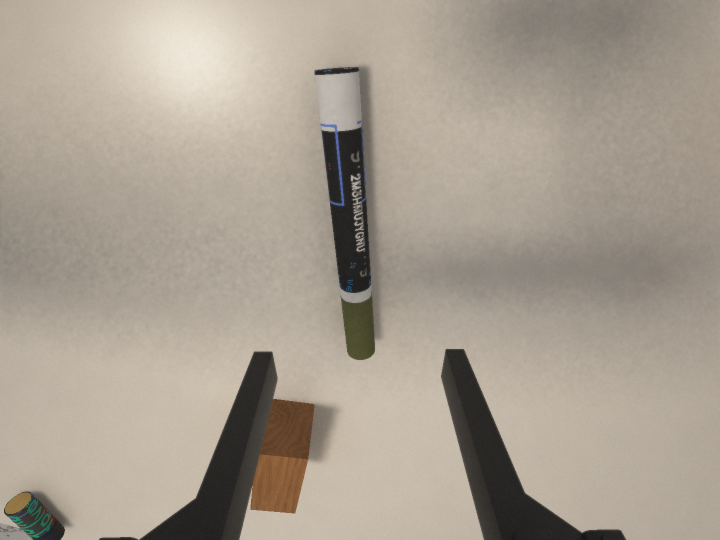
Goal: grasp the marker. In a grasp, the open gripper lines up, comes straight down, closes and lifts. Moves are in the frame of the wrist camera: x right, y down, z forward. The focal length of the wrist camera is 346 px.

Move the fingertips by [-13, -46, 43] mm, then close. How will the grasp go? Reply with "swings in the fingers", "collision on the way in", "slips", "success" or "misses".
success

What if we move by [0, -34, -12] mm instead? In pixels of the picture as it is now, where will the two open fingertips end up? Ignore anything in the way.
[265, 264] and [452, 262]

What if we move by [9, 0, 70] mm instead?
[323, 330] and [428, 328]

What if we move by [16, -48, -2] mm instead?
[320, 221] and [491, 220]

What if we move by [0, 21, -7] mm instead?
[269, 438] and [448, 436]
